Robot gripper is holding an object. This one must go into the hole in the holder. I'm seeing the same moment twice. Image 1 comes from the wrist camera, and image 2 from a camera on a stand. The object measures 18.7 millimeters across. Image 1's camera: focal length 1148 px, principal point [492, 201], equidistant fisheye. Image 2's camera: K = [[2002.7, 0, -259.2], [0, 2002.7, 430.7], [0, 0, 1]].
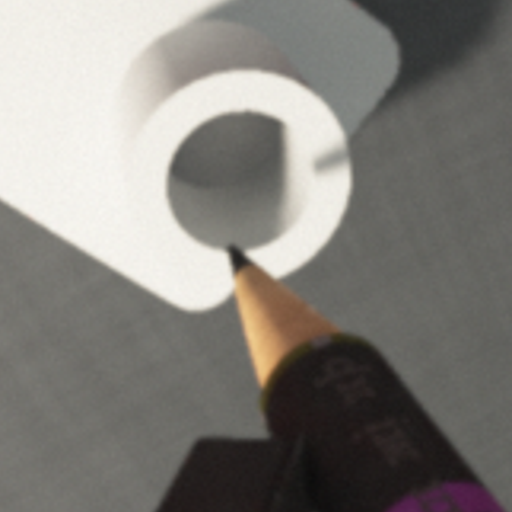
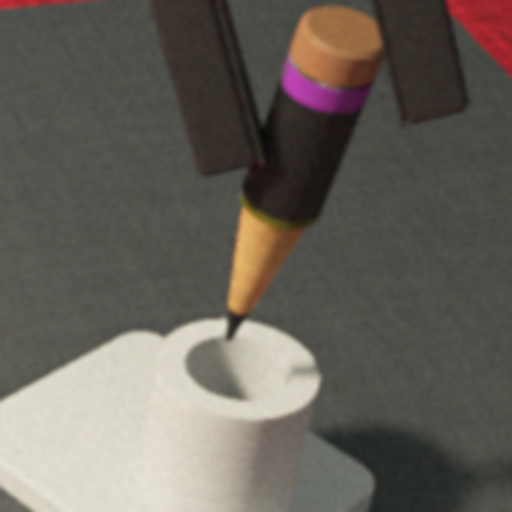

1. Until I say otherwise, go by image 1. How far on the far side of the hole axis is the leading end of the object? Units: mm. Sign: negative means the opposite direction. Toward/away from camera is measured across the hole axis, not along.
5
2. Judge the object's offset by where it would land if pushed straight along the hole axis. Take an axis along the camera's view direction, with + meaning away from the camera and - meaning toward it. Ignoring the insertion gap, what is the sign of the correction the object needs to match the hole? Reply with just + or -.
-
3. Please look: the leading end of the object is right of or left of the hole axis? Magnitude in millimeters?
left, 6 mm
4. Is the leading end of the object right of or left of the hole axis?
left
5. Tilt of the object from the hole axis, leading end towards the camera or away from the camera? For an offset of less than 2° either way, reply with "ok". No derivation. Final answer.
towards
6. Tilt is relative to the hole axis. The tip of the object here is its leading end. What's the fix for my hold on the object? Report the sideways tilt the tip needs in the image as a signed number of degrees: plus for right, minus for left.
5°
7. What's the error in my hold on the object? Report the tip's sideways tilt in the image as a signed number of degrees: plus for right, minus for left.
-5°
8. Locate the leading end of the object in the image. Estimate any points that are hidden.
[231, 249]
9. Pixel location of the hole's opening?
[240, 182]
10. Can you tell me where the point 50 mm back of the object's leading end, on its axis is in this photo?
[346, 426]
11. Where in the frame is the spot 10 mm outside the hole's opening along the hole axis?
[250, 204]
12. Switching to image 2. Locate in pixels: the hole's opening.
[237, 367]
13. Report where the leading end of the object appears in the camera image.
[228, 338]
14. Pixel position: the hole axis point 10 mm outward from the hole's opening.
[243, 335]
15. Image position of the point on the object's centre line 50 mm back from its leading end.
[290, 176]
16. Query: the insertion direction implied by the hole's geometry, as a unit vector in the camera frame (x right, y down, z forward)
[0.00, 0.76, 0.64]
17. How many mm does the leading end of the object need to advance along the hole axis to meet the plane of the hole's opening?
13 mm
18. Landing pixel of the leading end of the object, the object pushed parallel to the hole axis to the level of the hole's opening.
[220, 381]
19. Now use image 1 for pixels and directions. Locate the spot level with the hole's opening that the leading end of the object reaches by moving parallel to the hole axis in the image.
[219, 219]
